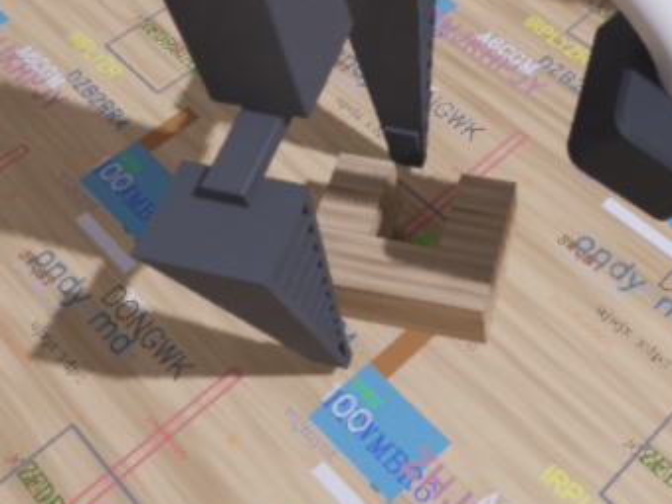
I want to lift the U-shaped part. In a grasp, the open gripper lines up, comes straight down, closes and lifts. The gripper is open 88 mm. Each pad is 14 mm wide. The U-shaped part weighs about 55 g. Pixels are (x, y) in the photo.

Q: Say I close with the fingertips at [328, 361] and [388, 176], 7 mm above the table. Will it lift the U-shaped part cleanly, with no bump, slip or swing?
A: Yes
